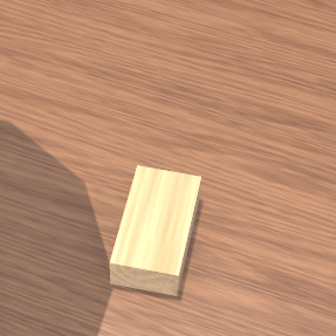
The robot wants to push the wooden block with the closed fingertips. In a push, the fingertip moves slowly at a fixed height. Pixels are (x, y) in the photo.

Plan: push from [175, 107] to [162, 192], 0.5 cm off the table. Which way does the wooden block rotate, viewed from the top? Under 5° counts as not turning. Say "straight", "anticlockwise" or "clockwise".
straight

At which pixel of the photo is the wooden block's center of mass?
[156, 229]
